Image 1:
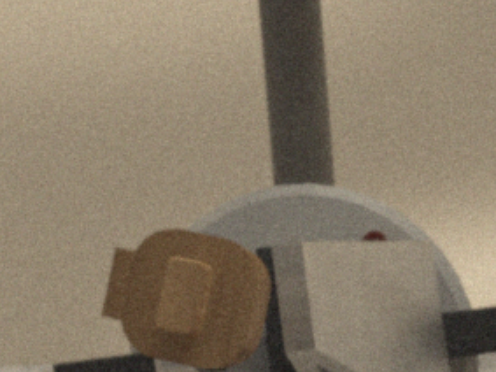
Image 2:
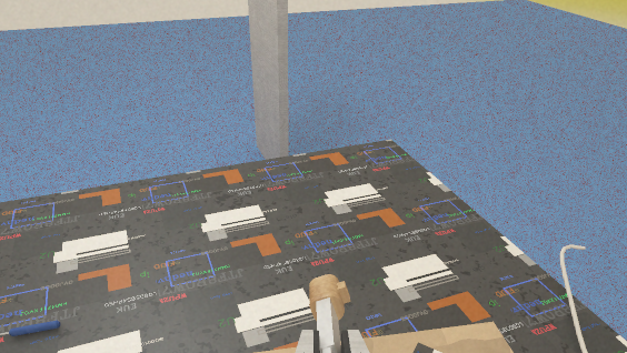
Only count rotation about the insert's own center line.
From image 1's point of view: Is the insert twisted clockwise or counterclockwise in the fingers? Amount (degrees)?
Clockwise, 19°
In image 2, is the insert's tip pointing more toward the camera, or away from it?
Away
